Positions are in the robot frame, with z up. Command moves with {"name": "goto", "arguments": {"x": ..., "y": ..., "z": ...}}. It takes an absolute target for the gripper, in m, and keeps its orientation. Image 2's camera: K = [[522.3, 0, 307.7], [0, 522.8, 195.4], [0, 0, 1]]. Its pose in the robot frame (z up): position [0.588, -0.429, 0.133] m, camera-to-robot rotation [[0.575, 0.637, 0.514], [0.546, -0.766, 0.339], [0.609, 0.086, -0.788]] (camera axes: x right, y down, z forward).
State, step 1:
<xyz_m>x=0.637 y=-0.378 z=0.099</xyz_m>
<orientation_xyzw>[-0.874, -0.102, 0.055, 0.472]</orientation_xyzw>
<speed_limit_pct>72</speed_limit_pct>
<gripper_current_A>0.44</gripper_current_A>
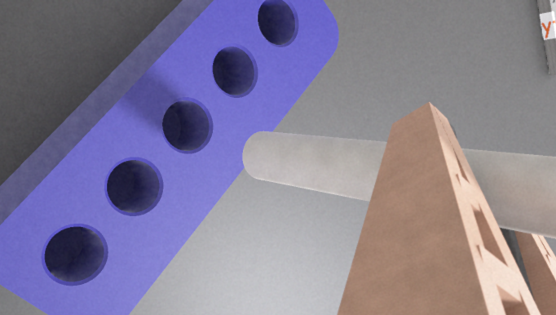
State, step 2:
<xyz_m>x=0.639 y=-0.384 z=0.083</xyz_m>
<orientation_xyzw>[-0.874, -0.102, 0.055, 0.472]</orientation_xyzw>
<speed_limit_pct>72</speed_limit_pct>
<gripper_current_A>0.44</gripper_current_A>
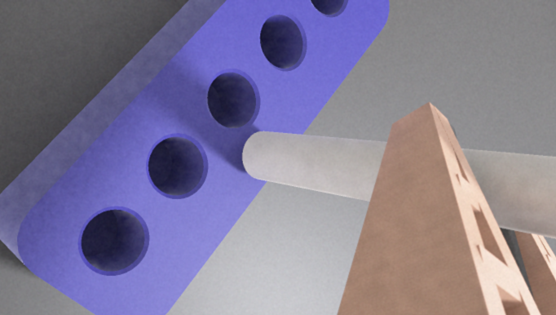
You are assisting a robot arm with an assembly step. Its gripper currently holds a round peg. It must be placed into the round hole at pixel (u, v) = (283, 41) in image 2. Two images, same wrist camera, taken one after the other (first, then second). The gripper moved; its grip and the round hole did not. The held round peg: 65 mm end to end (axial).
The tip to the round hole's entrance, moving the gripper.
{"name": "goto", "arguments": {"x": 0.627, "y": -0.360, "z": 0.080}}
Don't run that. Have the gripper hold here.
{"name": "goto", "arguments": {"x": 0.639, "y": -0.384, "z": 0.083}}
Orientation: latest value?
[-0.874, -0.102, 0.055, 0.472]
